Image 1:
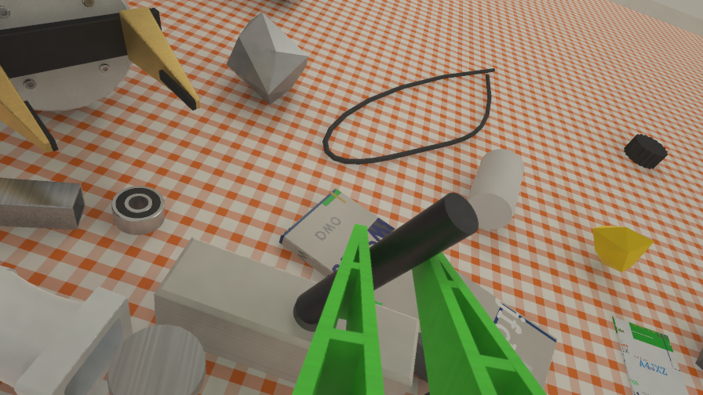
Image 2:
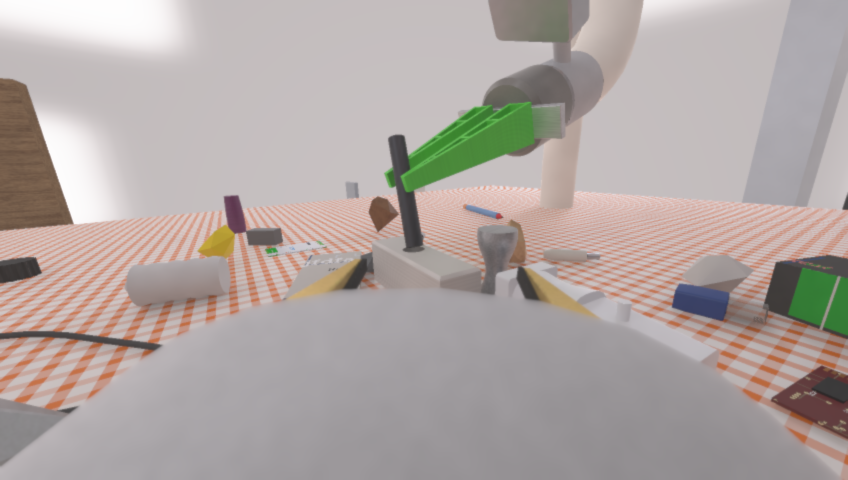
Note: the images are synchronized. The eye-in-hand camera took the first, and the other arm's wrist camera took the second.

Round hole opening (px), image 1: (313, 312)
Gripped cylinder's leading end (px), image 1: (309, 308)
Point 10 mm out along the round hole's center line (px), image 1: (319, 298)
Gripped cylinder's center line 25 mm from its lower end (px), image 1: (348, 283)
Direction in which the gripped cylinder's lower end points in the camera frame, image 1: [-0.57, 0.48, 0.66]
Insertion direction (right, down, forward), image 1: [-0.27, 0.67, 0.69]
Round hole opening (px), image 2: (413, 249)
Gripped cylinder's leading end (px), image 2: (414, 246)
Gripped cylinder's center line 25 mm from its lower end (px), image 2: (408, 210)
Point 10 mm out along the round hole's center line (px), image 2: (412, 234)
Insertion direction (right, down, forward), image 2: [0.03, 0.96, 0.27]
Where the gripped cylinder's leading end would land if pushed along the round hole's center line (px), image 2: (415, 249)
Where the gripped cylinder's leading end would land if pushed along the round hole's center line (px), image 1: (308, 311)

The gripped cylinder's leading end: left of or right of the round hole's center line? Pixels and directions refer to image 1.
Left

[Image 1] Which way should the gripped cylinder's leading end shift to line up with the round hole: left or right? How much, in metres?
0.0019 m right

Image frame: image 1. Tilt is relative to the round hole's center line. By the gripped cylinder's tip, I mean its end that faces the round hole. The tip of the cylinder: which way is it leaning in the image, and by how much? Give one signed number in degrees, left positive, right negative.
20°

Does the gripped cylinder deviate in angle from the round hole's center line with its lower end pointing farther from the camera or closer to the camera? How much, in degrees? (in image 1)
1° farther
